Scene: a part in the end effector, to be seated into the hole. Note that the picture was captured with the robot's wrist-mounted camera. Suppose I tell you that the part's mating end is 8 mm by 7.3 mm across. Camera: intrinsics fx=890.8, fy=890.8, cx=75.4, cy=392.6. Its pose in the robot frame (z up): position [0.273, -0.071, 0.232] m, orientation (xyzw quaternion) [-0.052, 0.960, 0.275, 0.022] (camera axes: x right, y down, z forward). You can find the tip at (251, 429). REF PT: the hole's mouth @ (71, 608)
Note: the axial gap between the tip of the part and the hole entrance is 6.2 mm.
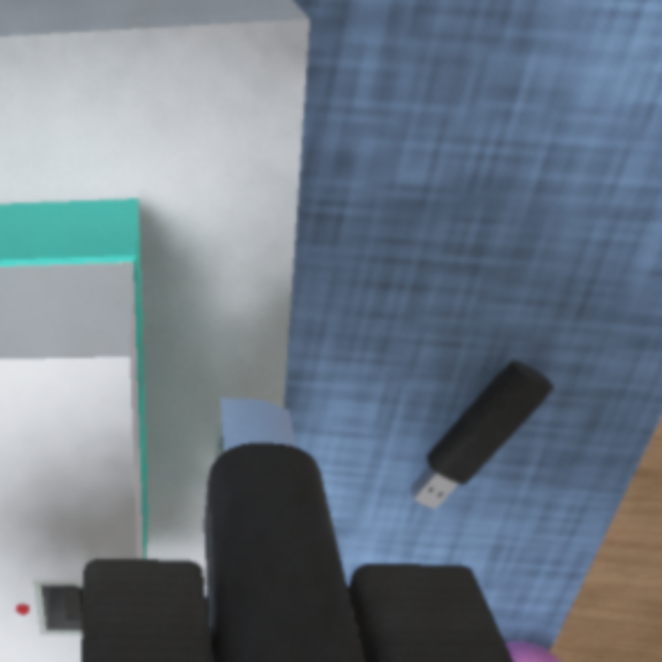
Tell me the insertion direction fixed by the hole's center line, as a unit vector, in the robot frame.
[0.00, 0.00, -1.00]
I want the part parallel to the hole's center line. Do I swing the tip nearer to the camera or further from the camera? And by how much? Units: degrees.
0°
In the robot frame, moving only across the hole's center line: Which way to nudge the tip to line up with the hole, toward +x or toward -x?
+x
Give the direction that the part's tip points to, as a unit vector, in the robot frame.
[-0.02, -0.01, -1.00]
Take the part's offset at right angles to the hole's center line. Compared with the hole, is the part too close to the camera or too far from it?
Too close
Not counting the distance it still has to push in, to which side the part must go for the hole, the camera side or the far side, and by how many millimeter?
To the far side, 33.4 mm.
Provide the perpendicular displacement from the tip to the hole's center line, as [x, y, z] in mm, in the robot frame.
[16.9, 36.0, 0.0]
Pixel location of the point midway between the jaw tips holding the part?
(268, 612)
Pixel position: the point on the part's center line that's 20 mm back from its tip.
(268, 556)
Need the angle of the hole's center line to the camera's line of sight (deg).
46
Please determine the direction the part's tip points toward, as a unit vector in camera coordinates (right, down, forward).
[0.09, -0.53, 0.84]
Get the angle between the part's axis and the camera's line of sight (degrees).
35
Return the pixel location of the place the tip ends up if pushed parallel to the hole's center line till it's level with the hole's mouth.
(246, 399)
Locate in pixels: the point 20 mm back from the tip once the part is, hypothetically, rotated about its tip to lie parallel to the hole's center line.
(273, 555)
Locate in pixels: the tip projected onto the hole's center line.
(68, 643)
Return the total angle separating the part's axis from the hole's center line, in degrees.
1
